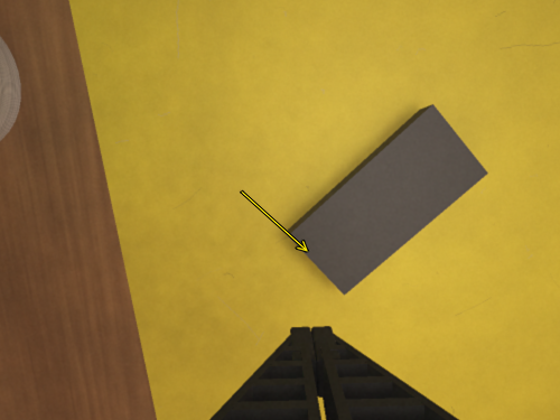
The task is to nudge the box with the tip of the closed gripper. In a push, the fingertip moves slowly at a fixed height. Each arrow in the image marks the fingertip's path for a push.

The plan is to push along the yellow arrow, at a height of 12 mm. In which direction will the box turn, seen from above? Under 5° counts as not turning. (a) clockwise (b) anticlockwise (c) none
b
